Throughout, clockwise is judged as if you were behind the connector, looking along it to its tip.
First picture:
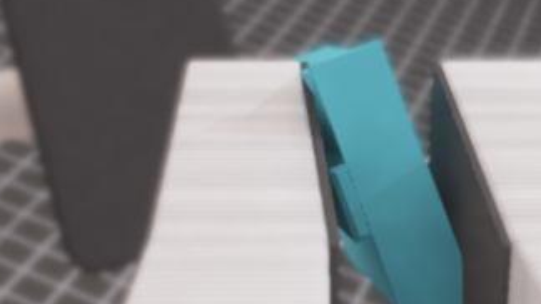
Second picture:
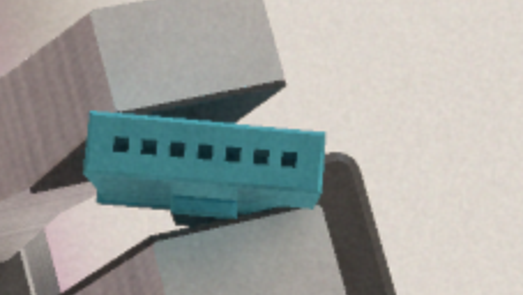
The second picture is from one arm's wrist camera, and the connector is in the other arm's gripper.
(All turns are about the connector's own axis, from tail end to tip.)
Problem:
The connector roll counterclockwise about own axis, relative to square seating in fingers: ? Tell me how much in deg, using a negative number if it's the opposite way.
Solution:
+20
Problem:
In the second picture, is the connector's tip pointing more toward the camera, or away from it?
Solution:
Toward
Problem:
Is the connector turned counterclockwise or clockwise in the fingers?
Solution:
Counterclockwise
